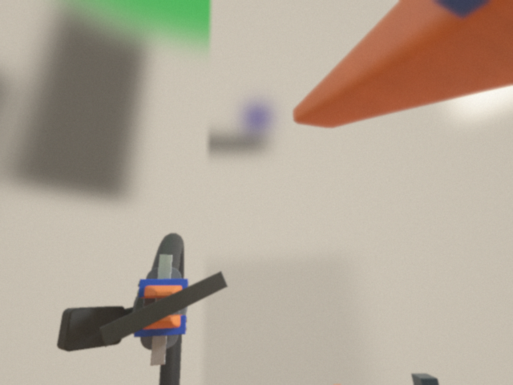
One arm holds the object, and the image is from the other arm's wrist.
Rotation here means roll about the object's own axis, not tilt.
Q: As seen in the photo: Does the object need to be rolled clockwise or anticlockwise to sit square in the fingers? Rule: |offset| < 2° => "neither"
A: Clockwise

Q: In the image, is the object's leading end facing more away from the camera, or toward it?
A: Toward

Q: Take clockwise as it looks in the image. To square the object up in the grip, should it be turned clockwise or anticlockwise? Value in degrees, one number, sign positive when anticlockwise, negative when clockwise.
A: -24
